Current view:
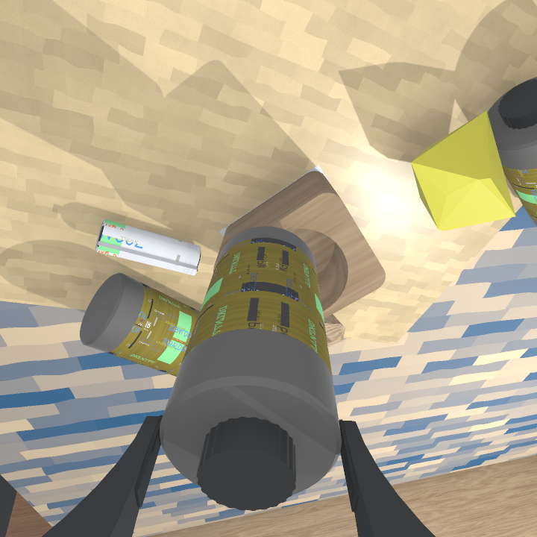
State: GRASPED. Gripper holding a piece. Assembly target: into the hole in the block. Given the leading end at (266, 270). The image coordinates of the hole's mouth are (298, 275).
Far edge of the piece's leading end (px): (270, 309)
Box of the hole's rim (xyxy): [249, 228, 347, 317]
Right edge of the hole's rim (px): (348, 271)
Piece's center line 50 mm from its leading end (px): (262, 314)
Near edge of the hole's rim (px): (295, 228)
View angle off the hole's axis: 26°
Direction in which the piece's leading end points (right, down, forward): [0.04, -0.47, 0.88]
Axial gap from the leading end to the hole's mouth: 7.3 mm
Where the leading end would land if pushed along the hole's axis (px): (266, 266)
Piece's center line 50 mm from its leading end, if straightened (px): (266, 309)

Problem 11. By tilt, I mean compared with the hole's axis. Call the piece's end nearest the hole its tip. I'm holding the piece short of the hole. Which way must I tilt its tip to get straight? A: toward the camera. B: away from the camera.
B

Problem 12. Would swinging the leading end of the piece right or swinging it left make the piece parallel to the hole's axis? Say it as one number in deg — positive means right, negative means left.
-3

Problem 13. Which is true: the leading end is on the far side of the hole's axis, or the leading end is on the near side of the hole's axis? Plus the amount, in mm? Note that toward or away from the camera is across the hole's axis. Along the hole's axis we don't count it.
Near side, 8.7 mm

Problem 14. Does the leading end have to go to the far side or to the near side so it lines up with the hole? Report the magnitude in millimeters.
Far side, 8.7 mm
